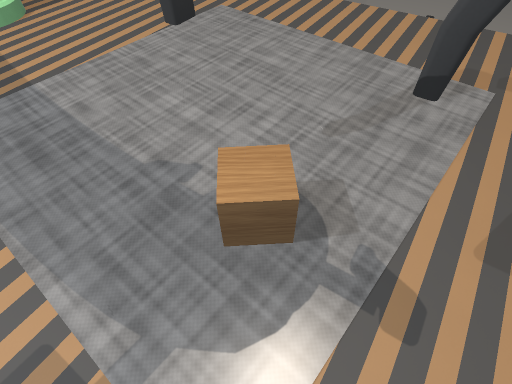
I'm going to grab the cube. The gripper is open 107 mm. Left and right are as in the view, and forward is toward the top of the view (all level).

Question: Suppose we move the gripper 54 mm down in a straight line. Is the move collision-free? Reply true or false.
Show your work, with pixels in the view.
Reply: Path of the gripper's tip: [285, 47] to [279, 145]
Height above the table: 92 mm to 39 mm
Nothing is in the way.
Answer: true
